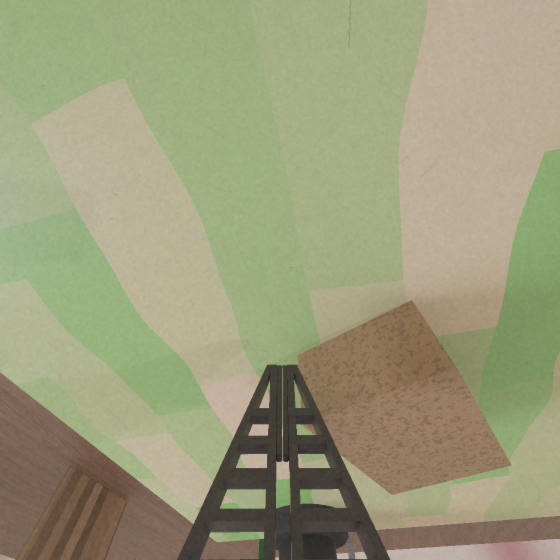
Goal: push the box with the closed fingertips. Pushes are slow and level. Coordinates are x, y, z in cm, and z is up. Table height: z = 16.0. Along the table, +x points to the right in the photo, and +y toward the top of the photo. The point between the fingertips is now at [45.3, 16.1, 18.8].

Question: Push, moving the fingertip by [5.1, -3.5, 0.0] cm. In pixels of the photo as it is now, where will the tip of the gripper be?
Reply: [381, 412]

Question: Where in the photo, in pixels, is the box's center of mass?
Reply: [400, 408]

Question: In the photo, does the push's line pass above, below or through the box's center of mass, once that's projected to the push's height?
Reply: Through it

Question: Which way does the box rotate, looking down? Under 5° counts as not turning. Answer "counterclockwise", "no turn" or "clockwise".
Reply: no turn

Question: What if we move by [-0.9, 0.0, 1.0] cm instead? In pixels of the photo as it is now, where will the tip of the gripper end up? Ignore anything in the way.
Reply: [260, 388]

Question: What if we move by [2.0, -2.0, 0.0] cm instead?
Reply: [323, 394]

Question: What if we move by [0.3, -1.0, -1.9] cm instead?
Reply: [288, 351]
